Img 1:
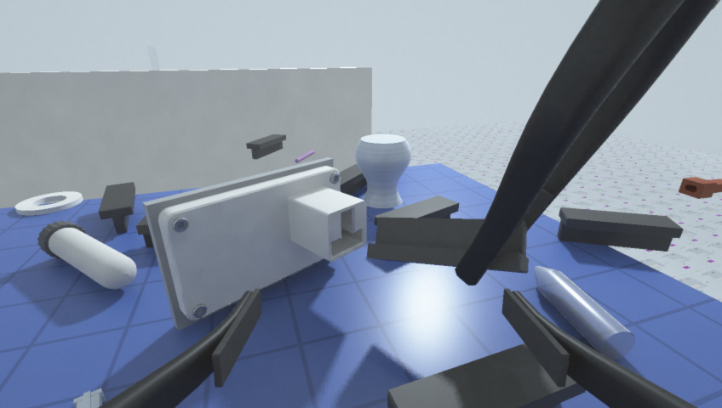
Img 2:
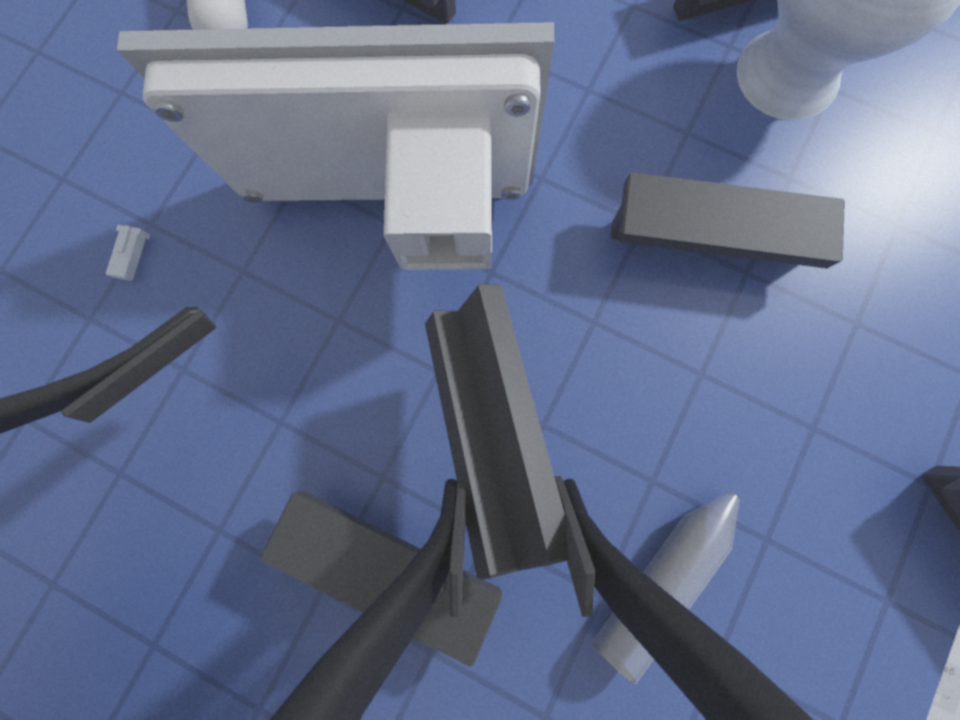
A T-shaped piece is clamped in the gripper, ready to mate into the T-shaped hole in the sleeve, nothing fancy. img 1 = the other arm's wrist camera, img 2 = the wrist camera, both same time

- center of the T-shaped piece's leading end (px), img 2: (472, 303)
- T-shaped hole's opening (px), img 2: (441, 252)
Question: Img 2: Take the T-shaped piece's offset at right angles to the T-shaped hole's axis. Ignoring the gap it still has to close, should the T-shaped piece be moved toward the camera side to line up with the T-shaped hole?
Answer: Yes
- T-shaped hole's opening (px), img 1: (348, 230)
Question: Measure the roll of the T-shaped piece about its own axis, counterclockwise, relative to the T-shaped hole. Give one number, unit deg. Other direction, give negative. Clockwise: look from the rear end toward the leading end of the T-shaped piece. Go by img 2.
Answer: -29
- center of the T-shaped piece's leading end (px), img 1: (378, 238)
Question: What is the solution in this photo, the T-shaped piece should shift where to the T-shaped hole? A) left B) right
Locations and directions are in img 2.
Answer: A
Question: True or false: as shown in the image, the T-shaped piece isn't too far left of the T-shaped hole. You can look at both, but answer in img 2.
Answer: True
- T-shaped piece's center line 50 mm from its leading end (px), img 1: (481, 244)
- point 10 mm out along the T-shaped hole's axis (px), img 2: (441, 288)
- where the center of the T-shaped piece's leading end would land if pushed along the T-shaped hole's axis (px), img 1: (359, 230)
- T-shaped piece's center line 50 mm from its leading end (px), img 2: (518, 489)
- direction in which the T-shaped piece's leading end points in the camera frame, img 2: [-0.22, -0.91, 0.36]
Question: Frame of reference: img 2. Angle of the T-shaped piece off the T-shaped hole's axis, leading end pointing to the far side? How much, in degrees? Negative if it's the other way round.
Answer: 13
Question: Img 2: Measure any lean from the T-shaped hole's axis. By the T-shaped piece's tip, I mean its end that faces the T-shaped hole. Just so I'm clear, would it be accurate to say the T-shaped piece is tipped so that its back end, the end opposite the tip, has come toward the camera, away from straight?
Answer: Yes
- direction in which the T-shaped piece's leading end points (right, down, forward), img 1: [-0.84, 0.00, 0.54]
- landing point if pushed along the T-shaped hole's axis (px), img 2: (472, 256)
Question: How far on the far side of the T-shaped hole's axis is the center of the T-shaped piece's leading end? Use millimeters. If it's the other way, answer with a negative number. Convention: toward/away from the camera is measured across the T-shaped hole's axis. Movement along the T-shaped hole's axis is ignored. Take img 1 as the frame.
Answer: 8.2
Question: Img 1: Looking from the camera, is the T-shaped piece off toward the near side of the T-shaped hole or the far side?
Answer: Far side
